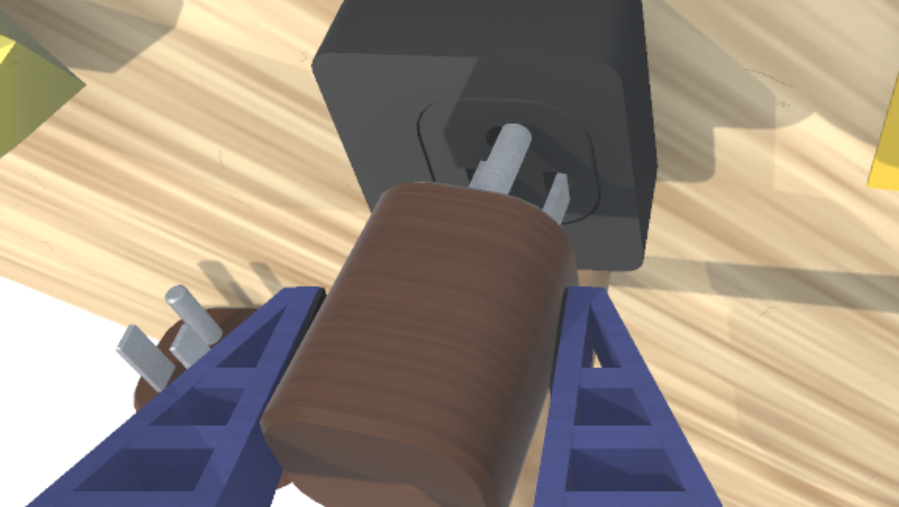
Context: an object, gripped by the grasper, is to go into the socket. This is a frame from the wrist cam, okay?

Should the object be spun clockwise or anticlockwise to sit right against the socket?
anticlockwise

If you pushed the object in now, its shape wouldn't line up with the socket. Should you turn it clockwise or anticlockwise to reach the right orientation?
Turn it anticlockwise.

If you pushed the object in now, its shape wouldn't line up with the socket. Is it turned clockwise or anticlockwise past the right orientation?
It's turned clockwise past it.

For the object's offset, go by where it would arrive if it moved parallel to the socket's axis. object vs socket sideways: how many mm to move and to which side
1.4 mm, left

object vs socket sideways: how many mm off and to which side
1.4 mm, right

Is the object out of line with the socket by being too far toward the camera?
Yes

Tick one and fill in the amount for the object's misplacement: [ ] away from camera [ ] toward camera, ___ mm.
Toward camera, 3.7 mm

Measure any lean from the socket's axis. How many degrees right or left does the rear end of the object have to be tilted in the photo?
6° right.

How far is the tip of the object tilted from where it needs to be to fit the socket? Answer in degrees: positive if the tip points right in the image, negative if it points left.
+6°

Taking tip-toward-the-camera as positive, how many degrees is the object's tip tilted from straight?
2 degrees
